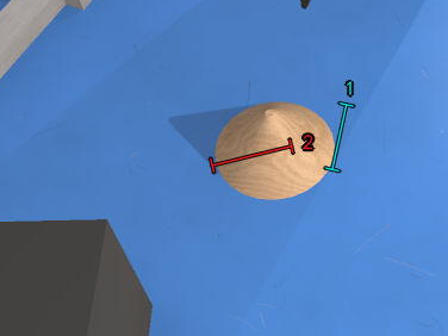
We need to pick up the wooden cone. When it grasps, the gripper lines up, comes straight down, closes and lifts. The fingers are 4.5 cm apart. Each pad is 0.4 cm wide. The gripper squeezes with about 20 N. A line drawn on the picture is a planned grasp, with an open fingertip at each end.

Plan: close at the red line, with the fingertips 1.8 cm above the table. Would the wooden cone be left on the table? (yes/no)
yes
